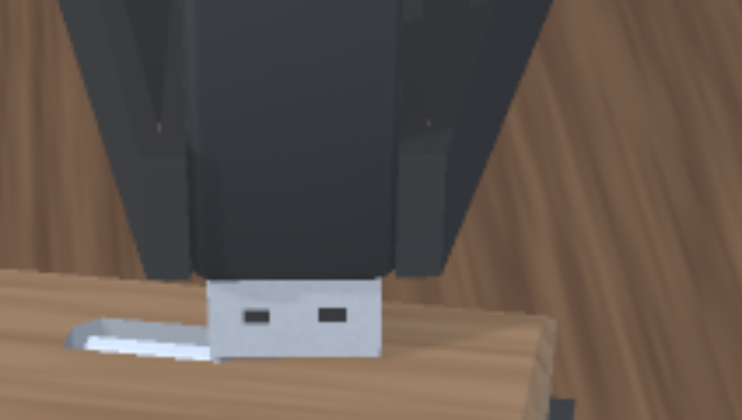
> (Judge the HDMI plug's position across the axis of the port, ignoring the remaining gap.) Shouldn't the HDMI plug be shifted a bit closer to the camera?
No
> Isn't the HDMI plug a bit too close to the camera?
Yes
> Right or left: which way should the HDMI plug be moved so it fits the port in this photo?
left
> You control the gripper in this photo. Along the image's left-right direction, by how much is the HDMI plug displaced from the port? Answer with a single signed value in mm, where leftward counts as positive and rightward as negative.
-11.9 mm
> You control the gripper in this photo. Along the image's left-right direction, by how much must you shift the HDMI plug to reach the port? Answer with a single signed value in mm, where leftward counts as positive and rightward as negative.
+11.9 mm
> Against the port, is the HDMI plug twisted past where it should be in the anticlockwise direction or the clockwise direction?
anticlockwise
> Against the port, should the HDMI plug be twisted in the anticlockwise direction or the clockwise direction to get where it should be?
clockwise
